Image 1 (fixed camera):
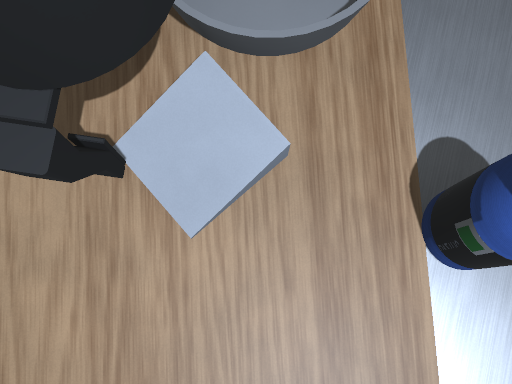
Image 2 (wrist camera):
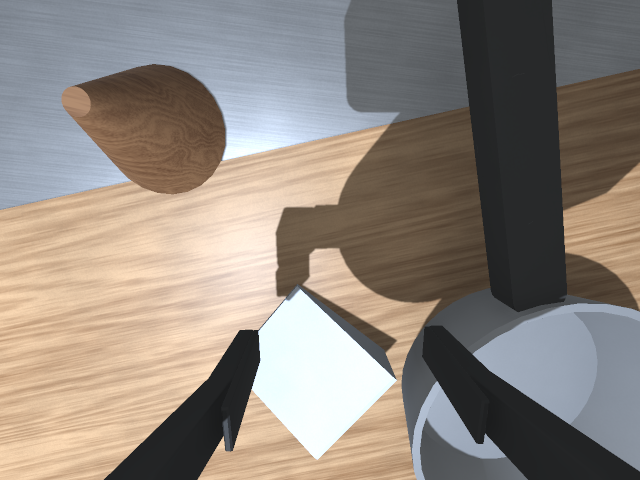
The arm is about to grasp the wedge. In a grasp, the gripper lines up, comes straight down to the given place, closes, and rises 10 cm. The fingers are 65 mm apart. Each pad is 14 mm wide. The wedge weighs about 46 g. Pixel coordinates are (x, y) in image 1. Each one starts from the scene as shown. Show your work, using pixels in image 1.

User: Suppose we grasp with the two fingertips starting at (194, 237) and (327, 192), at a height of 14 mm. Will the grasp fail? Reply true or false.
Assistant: Way in: clear.
Between the pads: nothing. They close 7 mm short of it.
Answer: true

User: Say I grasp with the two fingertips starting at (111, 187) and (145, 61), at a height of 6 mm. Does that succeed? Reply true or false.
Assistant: Way in: clear.
The fingers overlap it by 4 mm from their tips.
They meet a corner or a slope.
That's too steep for friction to hold.
Answer: false
